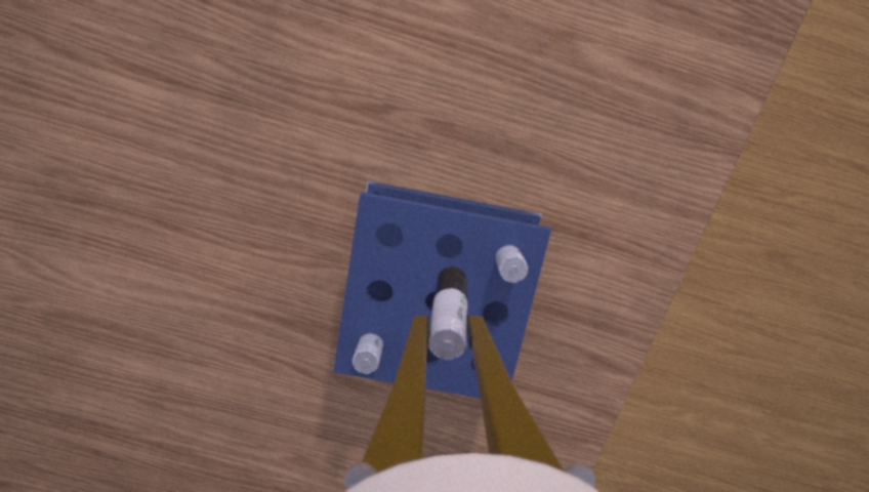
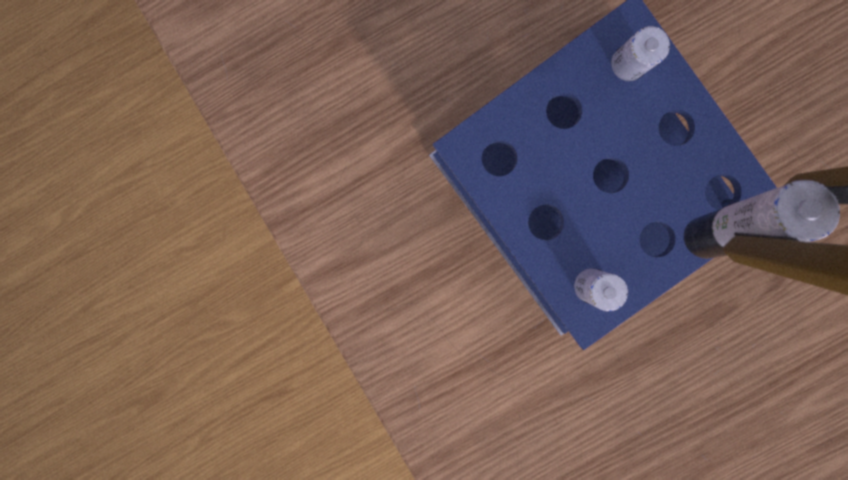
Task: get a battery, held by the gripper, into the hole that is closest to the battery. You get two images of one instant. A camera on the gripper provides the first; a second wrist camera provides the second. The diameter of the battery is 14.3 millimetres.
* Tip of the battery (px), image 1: (452, 279)
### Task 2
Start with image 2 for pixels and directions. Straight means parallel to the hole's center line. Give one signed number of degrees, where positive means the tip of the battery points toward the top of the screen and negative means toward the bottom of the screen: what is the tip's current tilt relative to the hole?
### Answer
-9
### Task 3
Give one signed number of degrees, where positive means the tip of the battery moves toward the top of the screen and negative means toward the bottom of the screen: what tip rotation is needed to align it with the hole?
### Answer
9
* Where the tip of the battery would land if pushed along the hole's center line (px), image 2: (649, 234)
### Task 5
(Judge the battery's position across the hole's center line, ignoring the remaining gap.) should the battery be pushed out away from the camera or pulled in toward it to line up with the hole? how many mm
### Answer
pushed out away from the camera, 3.5 mm
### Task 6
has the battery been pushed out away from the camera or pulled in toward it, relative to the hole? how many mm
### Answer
pulled in toward the camera, 3.5 mm
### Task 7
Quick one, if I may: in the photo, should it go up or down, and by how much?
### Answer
Down, 1.8 mm
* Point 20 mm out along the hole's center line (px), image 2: (682, 241)
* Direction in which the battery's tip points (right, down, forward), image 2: [0.10, 0.12, 0.99]
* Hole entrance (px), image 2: (657, 239)
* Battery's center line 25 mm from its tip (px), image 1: (450, 308)
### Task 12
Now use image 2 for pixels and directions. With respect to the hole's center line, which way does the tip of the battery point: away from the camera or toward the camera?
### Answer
Away
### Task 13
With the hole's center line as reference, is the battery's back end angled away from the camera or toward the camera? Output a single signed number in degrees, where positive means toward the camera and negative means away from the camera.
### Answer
5
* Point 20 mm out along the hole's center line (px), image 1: (449, 258)
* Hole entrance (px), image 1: (449, 247)
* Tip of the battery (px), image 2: (705, 237)
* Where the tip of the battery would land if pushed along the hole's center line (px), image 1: (450, 254)
